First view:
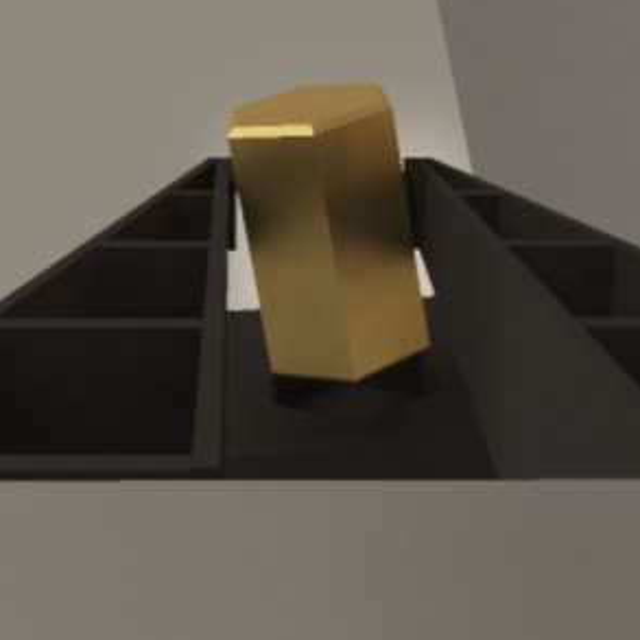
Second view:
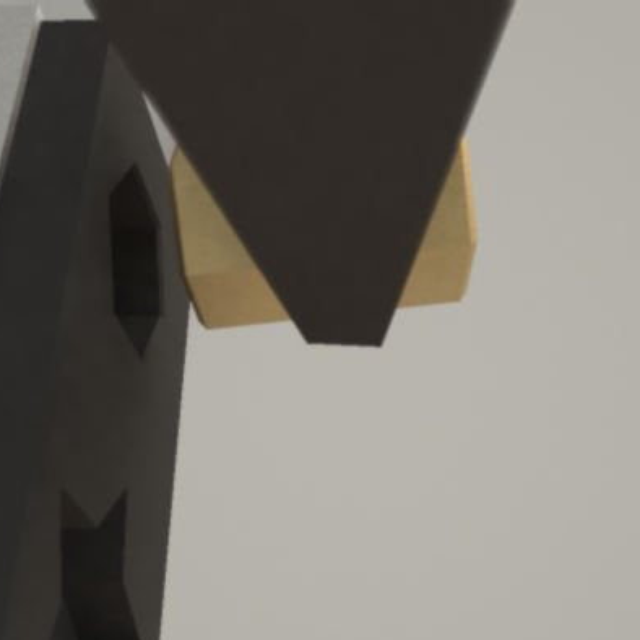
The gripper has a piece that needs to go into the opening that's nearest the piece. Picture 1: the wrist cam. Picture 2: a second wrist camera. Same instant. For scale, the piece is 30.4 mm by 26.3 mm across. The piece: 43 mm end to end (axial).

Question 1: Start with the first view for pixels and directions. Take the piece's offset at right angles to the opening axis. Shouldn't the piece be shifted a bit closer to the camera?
No
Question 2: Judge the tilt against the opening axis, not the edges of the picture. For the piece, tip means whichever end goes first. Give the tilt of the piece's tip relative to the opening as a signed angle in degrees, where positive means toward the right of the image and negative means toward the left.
+6°
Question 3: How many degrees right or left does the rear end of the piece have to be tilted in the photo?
6° right.
